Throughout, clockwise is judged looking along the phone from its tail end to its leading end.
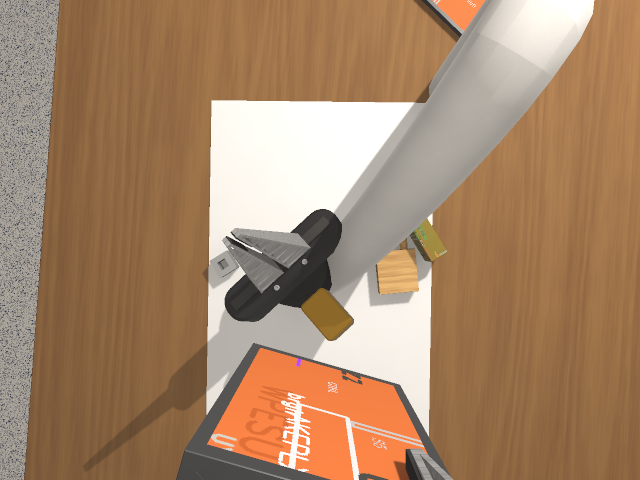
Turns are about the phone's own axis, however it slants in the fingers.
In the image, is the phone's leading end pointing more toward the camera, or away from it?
Away
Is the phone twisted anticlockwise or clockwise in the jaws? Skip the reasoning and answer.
Clockwise
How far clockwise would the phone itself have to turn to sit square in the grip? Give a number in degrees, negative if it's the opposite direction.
-15.9
